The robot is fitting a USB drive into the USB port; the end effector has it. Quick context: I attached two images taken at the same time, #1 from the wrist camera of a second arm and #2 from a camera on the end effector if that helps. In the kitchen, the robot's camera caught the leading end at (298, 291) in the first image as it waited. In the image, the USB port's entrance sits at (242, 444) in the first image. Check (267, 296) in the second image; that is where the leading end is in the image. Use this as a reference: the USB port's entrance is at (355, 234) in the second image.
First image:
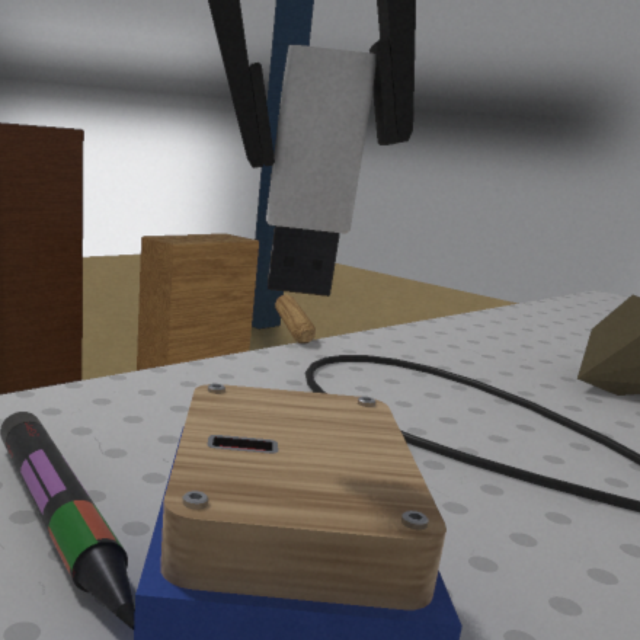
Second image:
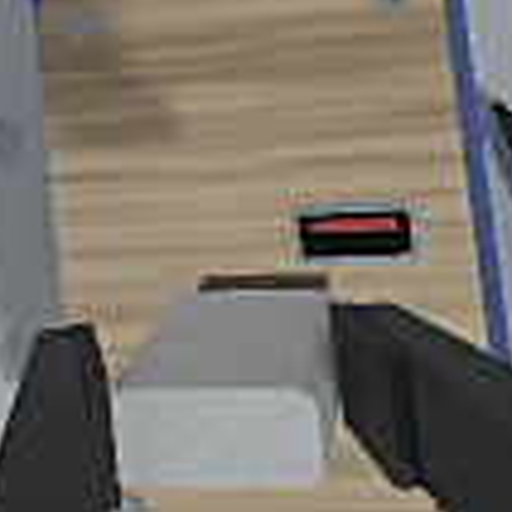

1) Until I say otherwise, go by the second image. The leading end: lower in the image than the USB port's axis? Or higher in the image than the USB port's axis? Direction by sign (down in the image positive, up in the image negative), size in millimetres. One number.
0.7

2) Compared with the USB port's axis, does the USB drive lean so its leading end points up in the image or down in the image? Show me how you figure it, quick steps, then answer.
Leading end at (267, 296)
30 mm back along its center line: (232, 388)
If it were straight, that would be at (243, 378)
The difference has a component of 10.4 px down in the image
At about 12.9 px/mm, that's 10.4 / 12.9 = 0.8 mm
Its tail end leans asin(0.8 / 30) = 2° that way, so its leading end points up in the image
Answer: up

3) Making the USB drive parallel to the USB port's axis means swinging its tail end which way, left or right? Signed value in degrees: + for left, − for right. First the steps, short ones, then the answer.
Leading end at (267, 296)
30 mm back along its center line: (232, 388)
If it were straight, that would be at (243, 378)
The difference has a component of 11.2 px left
At about 12.93 px/mm, that's 11.2 / 12.93 = 0.9 mm
Its tail end leans asin(0.9 / 30) = 2° that way, so its leading end points right
Answer: -2
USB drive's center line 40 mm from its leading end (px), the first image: (330, 64)
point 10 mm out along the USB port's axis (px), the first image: (247, 399)
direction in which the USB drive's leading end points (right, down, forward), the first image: [-0.10, 0.94, 0.32]
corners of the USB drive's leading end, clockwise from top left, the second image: (203, 275), (327, 271), (333, 318), (208, 321)
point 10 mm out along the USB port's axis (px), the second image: (354, 250)
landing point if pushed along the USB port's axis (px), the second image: (285, 236)
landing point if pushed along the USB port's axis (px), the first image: (280, 447)

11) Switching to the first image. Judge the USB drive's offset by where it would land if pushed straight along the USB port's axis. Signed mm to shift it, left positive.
7.9 mm

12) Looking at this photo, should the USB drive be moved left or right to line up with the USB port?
It should be moved left.

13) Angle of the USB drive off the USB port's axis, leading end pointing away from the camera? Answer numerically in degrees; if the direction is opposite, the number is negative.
-1
